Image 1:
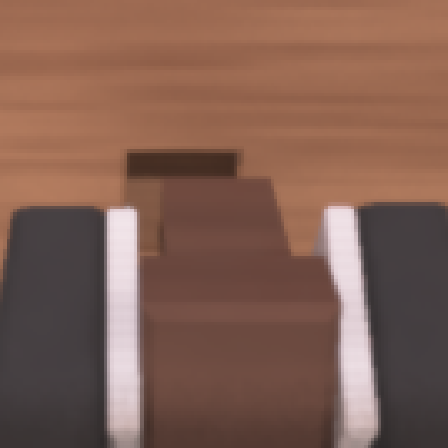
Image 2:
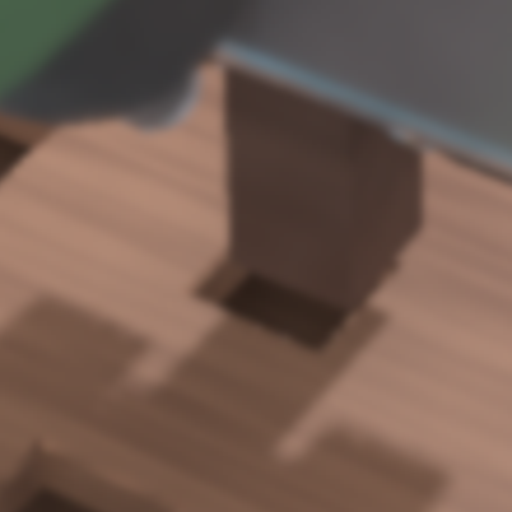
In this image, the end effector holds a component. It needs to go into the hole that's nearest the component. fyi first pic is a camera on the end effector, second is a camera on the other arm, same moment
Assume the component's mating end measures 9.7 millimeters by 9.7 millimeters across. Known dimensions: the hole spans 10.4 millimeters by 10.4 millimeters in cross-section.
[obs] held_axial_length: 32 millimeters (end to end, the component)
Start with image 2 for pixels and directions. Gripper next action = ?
Swing the component's rear end 2.2° right, pivoting on its tip. Move the component 2 mm left and 2 mm away from the camera. Then slide it straight in.
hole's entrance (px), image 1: (181, 205)
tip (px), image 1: (215, 227)
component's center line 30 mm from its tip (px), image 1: (236, 383)
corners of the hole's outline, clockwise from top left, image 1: (126, 151), (239, 152), (234, 256), (125, 255)
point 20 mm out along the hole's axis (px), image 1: (194, 283)
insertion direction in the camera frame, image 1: [0.02, -0.35, 0.94]
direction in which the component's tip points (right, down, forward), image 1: [0.05, -0.38, 0.92]
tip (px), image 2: (326, 245)
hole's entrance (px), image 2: (293, 277)
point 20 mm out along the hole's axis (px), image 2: (300, 54)
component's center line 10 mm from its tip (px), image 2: (324, 135)
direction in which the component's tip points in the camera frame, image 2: [0.06, 0.79, 0.61]
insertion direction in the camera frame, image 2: [0.03, 0.80, 0.60]
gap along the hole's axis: 5 mm
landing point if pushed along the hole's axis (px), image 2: (324, 297)
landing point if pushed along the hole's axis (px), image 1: (211, 210)

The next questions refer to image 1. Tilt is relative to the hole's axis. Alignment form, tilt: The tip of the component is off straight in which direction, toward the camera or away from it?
The tip is off straight by 1.6° toward the camera.

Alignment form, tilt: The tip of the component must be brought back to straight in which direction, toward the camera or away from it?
The tip must be brought back 1.6° away from the camera.
